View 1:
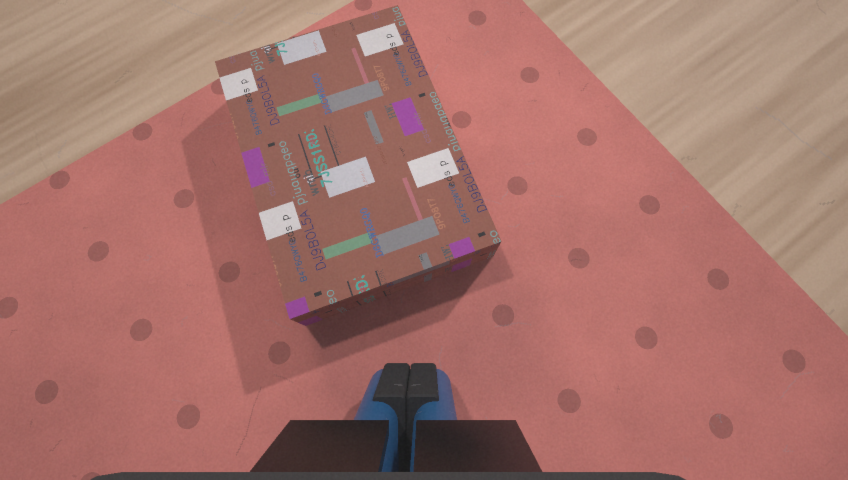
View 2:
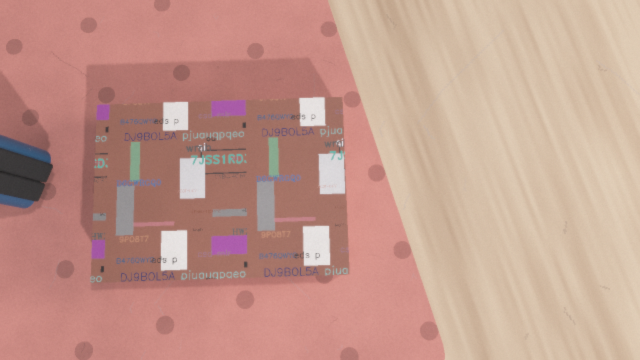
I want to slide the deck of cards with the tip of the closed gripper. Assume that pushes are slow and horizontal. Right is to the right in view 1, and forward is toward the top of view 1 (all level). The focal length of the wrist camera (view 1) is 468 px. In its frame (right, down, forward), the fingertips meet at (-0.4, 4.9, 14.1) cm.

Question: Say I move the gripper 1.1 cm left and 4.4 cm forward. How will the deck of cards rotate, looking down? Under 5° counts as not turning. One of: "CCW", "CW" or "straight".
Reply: straight

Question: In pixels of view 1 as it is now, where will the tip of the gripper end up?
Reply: (377, 262)

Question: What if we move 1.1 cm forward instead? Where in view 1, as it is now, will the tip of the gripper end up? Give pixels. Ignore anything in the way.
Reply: (410, 365)

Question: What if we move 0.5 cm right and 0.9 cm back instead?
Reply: (427, 435)

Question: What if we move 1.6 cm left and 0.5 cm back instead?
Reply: (357, 420)
